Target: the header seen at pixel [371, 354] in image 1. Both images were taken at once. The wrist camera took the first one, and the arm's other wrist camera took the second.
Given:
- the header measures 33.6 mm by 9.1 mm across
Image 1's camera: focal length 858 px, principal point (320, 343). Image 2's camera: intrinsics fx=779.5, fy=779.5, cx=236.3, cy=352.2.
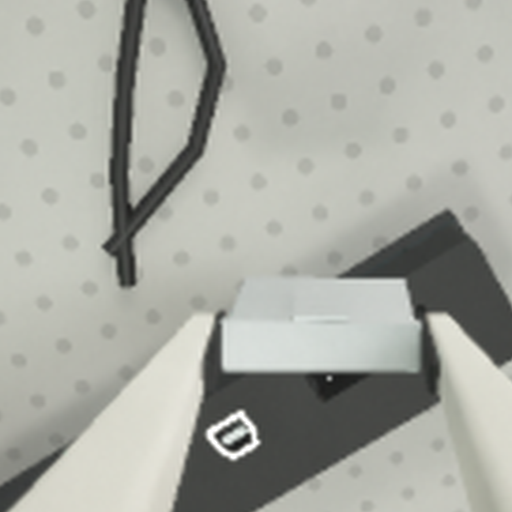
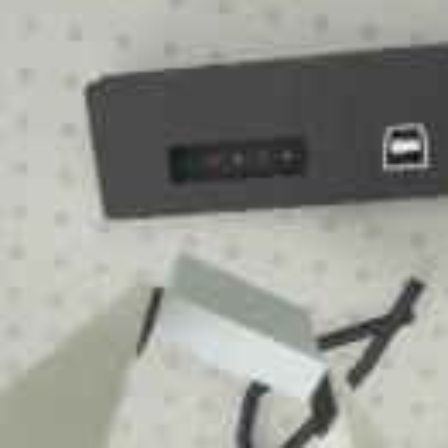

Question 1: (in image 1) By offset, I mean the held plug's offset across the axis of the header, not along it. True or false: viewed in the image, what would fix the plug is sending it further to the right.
True

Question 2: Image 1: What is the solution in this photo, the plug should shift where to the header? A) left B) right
B

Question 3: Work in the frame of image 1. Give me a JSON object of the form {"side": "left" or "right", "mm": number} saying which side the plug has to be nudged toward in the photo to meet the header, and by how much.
{"side": "right", "mm": 5.6}

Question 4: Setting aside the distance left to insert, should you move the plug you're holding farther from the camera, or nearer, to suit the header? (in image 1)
Farther

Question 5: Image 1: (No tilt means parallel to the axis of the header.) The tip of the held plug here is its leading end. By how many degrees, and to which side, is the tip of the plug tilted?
6° to the right

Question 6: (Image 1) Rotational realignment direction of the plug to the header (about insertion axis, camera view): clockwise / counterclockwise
counterclockwise

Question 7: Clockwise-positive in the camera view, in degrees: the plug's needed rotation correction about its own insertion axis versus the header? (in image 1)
-32°
